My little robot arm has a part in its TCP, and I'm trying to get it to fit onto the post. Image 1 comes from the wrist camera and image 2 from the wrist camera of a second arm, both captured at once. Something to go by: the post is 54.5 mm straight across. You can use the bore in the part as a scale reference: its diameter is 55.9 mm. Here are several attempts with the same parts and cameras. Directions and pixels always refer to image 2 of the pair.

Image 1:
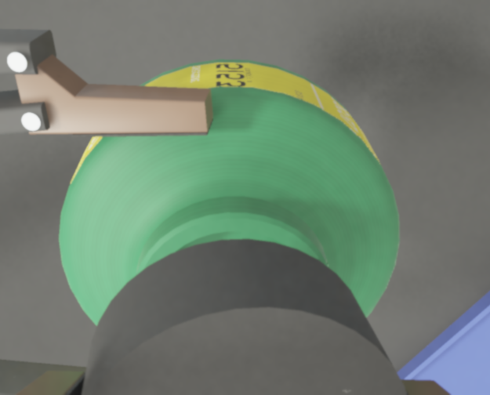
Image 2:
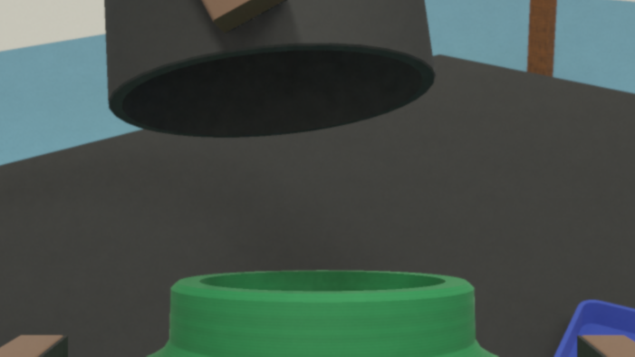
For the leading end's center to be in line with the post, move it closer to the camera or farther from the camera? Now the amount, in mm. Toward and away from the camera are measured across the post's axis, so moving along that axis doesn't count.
0 mm
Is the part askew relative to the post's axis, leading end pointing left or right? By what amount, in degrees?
right, 6°
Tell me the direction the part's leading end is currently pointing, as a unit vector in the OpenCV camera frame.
[0.10, 0.97, -0.22]

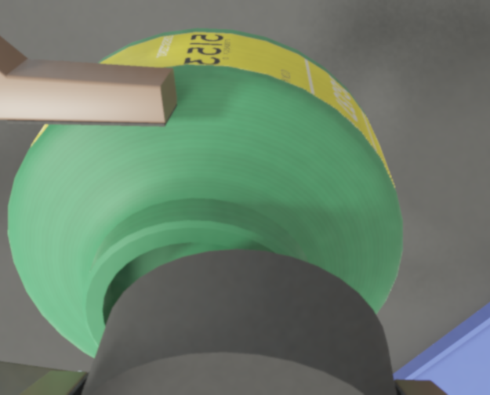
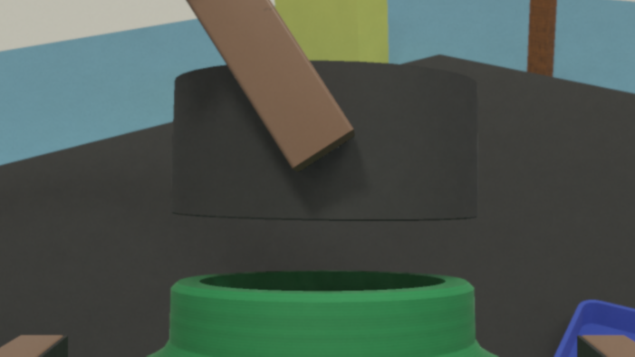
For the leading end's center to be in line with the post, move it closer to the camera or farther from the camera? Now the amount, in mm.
closer, 11 mm
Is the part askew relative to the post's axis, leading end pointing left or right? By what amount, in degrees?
left, 1°
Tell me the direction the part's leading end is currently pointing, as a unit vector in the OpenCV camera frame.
[-0.01, 1.00, -0.08]
